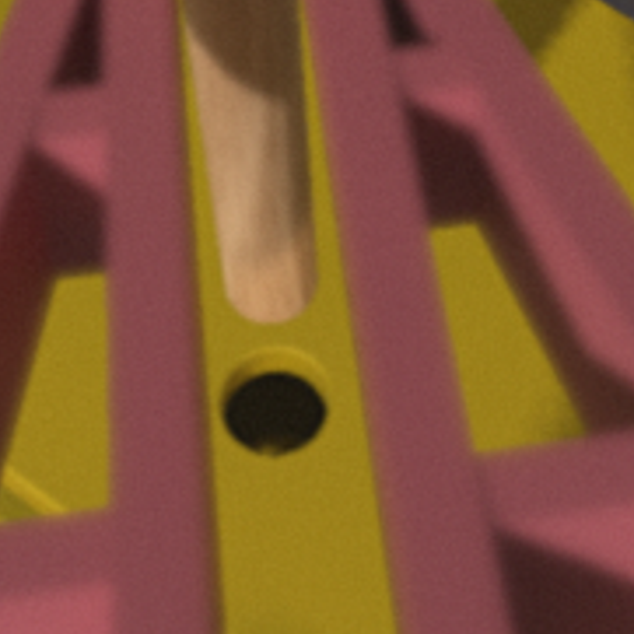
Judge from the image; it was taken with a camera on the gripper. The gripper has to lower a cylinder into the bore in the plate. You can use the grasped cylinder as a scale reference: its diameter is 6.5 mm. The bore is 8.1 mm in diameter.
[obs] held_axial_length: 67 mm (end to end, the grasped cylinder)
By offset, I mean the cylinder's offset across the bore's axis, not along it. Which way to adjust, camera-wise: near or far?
Near.

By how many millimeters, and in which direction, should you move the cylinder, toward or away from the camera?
4 mm toward the camera

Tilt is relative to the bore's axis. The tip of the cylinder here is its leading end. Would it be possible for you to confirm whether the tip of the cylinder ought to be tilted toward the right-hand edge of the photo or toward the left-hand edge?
It ought to be tilted toward the left-hand edge.
